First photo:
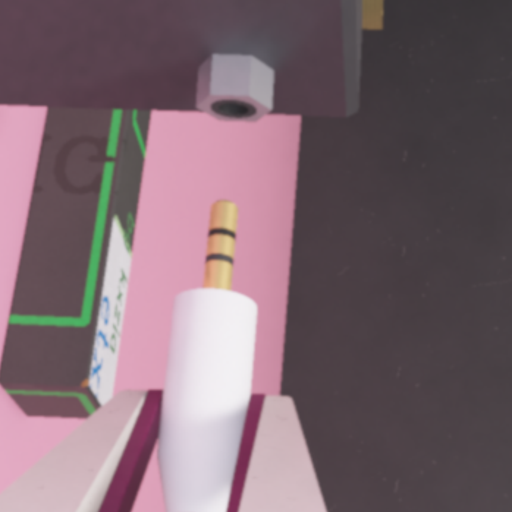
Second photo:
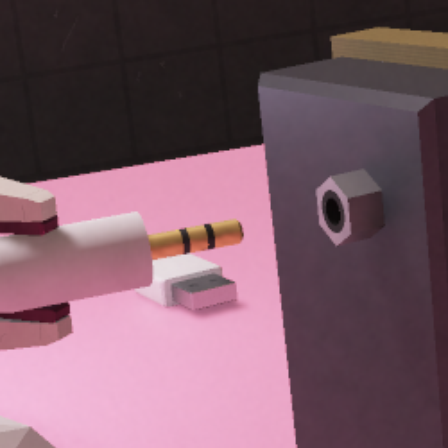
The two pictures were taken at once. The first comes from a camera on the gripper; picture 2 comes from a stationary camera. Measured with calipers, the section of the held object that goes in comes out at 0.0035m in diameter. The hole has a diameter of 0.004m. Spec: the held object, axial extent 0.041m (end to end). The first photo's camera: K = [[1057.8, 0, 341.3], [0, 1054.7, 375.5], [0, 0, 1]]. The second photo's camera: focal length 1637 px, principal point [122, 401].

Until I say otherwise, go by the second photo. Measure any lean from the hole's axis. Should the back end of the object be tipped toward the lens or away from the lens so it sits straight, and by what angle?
Toward the lens, 10°

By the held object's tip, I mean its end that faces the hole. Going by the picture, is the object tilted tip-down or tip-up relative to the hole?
tip-down

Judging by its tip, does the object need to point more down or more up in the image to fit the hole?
up

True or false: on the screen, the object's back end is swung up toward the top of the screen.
True

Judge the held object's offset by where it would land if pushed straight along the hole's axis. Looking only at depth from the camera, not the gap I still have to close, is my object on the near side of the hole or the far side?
It's on the far side.
